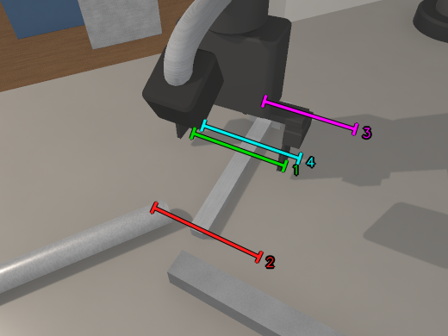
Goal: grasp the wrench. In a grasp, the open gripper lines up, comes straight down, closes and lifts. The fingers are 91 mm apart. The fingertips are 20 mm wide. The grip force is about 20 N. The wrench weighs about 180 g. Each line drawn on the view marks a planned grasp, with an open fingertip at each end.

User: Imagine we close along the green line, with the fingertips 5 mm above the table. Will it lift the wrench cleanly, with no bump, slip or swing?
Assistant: Yes.
